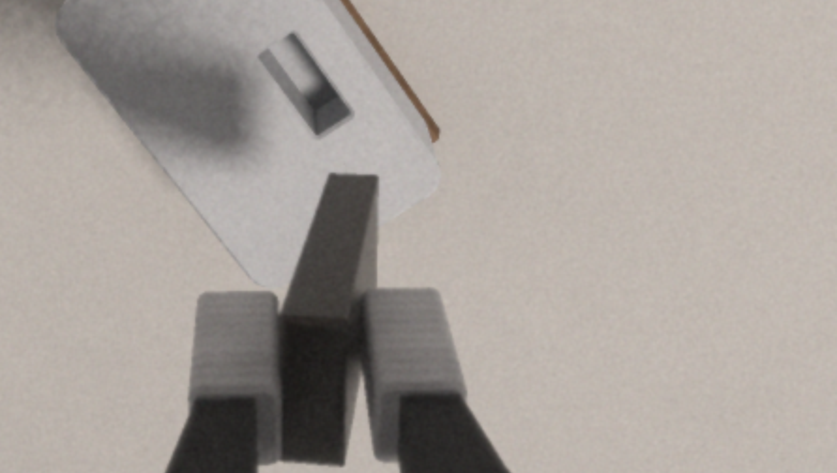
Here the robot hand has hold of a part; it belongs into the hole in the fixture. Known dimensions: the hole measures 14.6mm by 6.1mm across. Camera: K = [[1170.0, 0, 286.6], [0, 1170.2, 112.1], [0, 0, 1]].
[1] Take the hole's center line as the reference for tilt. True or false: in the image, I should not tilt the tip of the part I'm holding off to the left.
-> False
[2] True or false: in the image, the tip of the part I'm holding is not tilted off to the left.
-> True
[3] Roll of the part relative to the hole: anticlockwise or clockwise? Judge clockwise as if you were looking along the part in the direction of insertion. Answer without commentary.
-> Clockwise
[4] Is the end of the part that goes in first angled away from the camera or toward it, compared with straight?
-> away
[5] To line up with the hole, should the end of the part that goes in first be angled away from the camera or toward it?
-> toward
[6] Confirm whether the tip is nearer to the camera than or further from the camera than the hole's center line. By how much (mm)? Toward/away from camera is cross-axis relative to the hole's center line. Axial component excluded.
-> 7.7 mm further
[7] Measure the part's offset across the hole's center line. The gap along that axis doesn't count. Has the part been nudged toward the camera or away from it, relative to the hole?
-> Away from it
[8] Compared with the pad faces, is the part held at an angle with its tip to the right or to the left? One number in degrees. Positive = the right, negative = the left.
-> 10
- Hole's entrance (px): x=304, y=86
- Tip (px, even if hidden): x=353, y=230
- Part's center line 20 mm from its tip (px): x=334, y=305
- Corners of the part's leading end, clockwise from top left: x=332, y=174, x=375, y=176, x=373, y=285, x=331, y=282
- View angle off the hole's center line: 19°
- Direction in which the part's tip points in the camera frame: [0.15, -0.28, 0.95]
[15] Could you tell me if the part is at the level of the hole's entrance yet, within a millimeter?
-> No
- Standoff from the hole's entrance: 30.1 mm
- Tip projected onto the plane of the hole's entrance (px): x=341, y=134
